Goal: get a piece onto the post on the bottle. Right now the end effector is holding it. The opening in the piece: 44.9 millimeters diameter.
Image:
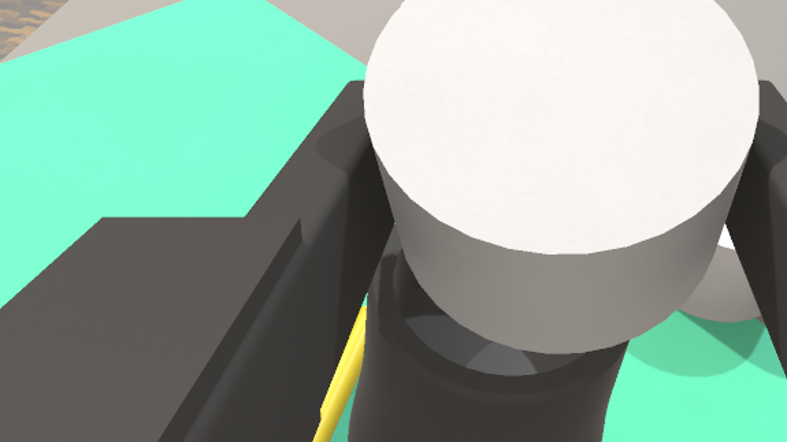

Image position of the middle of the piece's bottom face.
[559, 195]
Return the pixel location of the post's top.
[506, 278]
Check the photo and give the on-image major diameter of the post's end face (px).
260 px
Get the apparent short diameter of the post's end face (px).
202 px
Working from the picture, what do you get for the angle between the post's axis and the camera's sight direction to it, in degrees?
41.3°
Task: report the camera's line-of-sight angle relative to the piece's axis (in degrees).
30.6°
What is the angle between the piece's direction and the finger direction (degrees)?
56.6°
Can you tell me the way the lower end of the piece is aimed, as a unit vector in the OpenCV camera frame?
[-0.01, 0.63, 0.78]
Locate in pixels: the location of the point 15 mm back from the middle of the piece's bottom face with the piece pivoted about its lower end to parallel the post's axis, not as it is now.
[577, 118]
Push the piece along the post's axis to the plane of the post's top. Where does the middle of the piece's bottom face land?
[539, 281]
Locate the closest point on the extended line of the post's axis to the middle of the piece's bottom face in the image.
[523, 192]
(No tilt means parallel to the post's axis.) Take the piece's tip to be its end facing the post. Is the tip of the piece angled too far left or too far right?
Too far right
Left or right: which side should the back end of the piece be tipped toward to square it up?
Right
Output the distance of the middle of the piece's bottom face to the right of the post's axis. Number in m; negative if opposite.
0.005
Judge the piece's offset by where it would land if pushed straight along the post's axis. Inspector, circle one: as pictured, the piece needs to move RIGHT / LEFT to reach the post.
Left
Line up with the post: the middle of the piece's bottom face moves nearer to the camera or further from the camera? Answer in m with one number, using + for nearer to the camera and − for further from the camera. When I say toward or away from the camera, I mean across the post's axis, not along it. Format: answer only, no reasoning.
0.001
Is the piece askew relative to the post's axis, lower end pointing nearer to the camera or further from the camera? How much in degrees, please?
further, 17.1°
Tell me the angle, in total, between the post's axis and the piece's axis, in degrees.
18.3°
